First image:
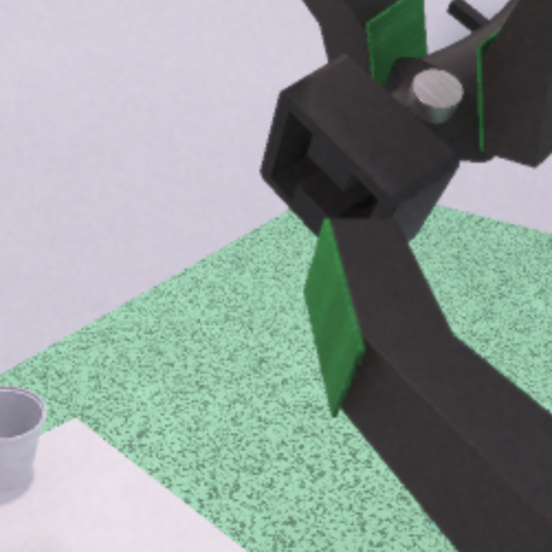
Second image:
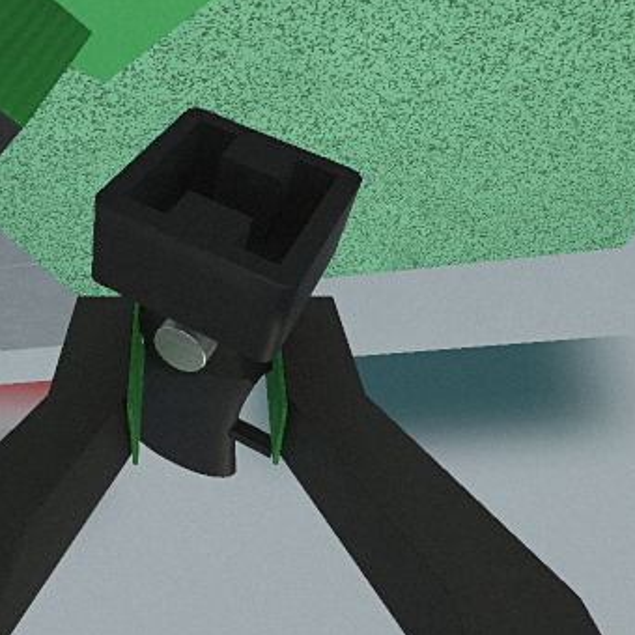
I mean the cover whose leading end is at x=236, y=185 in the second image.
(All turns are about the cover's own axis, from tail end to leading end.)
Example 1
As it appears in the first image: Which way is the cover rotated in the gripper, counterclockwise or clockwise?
clockwise
